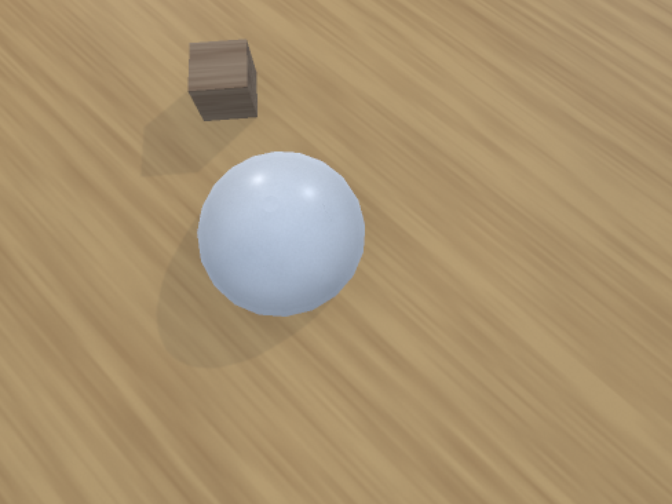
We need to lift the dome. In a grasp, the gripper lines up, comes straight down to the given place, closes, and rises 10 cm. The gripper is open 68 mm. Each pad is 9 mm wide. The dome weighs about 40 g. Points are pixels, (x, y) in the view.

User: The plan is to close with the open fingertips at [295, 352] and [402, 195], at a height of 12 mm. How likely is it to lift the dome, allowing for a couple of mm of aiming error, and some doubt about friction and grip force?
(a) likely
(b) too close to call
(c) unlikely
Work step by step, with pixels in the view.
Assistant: Way in: clear.
The fingers overlap it by 3 mm from their tips.
They only catch its edge, so the first finger pushes it aside.
Answer: c
